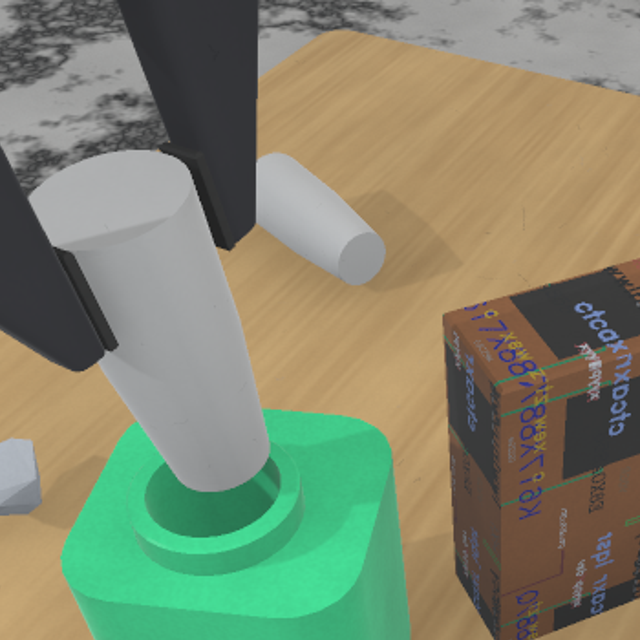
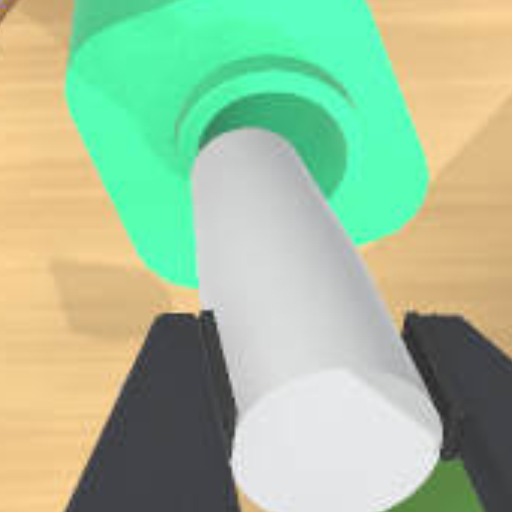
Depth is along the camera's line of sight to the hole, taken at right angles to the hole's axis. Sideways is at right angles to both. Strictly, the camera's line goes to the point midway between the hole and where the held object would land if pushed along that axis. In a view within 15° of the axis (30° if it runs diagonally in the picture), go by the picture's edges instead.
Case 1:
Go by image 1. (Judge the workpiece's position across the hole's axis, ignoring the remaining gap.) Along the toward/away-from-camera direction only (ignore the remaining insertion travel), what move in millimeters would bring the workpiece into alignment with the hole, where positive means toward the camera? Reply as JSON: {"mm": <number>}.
{"mm": 3.0}
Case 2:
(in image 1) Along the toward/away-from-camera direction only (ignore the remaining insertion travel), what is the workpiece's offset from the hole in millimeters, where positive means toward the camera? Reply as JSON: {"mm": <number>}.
{"mm": -3.0}
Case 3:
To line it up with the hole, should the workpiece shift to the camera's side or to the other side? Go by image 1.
the camera's side
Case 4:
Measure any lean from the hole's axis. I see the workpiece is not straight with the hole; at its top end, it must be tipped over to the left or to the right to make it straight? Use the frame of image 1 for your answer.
It must be tipped to the right.
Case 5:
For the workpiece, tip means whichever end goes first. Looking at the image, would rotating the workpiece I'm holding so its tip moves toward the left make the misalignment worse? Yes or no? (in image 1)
No
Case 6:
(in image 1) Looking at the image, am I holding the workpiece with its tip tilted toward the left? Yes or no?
No
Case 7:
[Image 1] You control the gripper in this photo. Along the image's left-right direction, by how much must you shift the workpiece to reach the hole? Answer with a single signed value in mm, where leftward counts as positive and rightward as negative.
+2.6 mm
